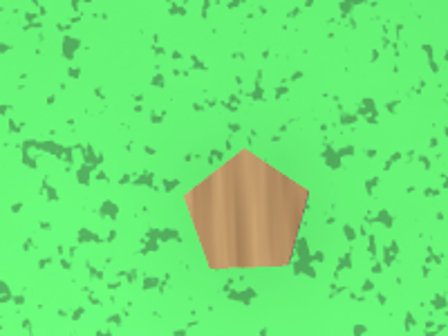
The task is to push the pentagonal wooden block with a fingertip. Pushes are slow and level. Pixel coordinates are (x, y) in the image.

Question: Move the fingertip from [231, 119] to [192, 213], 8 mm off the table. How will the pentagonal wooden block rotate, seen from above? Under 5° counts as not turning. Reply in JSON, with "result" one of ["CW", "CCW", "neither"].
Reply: {"result": "CCW"}
